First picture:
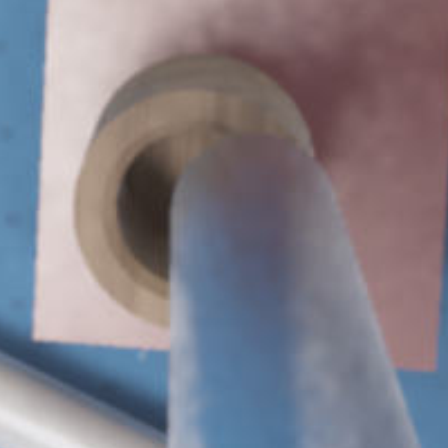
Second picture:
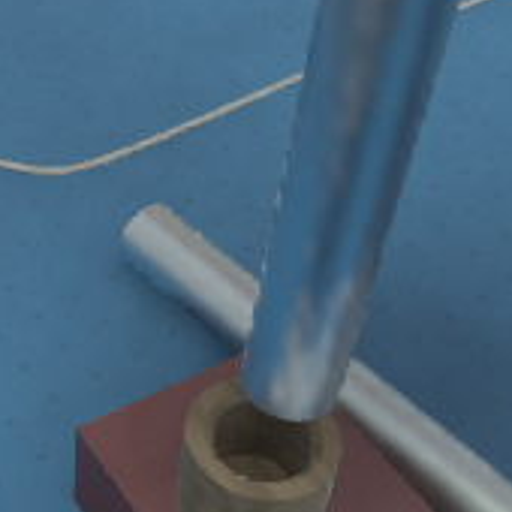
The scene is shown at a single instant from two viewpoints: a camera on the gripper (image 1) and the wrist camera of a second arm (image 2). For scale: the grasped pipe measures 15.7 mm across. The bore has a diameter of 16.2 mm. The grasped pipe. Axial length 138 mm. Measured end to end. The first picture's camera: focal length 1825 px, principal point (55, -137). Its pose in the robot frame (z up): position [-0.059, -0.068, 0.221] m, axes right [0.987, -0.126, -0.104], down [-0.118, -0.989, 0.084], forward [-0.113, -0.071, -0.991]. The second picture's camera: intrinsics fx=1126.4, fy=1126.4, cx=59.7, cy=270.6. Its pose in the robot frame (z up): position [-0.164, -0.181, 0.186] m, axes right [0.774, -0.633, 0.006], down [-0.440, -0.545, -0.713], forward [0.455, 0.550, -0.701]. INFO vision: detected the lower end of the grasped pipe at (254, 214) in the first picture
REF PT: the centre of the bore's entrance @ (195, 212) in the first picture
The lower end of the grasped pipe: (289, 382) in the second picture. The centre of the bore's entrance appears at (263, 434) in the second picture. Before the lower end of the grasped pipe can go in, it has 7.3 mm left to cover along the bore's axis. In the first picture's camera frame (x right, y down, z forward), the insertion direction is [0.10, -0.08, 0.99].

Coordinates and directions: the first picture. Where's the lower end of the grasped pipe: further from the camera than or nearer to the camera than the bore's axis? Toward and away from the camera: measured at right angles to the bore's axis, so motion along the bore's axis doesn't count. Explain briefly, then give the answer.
The first picture: tip at (254, 214), bore at (195, 212)
The second picture: tip at (289, 382), bore at (263, 434)
Let g be the gap along the axis, d the offset away from the first picture's camera, and s the offset to the right in the first picture
s ≈ 5.6 mm
In the first picture it looks -0.5 mm out along the axis: 0.27 g + 0.96 d - 0.05 s = -0.5
In the second picture it looks 9.0 mm out along the axis: 0.62 g - 0.53 d + 0.57 s = 9.0
Solving: g = 7.4 mm, d = -2.3 mm
=> nearer
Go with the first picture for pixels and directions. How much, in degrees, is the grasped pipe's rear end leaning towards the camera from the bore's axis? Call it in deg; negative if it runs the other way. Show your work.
If it were straight, the grasped pipe would be seen about 16° from end-on
It's seen about 15° from end-on
Its rear end leans 16 - 15 = 1° nearer to the camera, so its tip points further from the camera
=> +1
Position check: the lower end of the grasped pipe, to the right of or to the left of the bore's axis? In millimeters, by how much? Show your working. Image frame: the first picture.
Tip at (254, 214), bore at (195, 212)
Gap along the axis ≈ 7.3 mm
Pushed straight in, it lands at (254, 194)
Its miss has a component of 57.3 px to the right
Scale that way ≈ 10.14 px/mm
Offset = 57.3 / 10.14 = 5.7 mm
=> right, 5.7 mm
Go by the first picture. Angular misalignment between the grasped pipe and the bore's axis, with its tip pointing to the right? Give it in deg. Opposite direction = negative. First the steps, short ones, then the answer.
Tip at (254, 214)
50 mm back along its center line: (284, 411)
If it were straight, that would be at (257, 417)
The difference has a component of 27.2 px to the right
At about 14.89 px/mm, that's 27.2 / 14.89 = 1.8 mm
Its rear end leans asin(1.8 / 50) = 2° that way, so its tip points to the left
=> -2
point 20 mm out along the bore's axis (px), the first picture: (189, 274)
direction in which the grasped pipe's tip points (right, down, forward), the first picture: [0.07, -0.08, 0.99]
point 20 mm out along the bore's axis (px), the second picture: (281, 351)
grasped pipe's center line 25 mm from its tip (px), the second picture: (320, 264)
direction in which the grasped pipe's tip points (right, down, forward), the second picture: [-0.03, 0.73, 0.68]
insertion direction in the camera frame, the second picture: [-0.01, 0.71, 0.70]
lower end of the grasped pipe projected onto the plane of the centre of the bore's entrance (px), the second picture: (283, 411)
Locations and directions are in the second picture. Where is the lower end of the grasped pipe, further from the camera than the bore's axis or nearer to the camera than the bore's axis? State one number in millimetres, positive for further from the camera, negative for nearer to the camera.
+5.7
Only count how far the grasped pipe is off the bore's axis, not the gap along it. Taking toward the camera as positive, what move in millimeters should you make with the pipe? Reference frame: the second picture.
5.7 mm
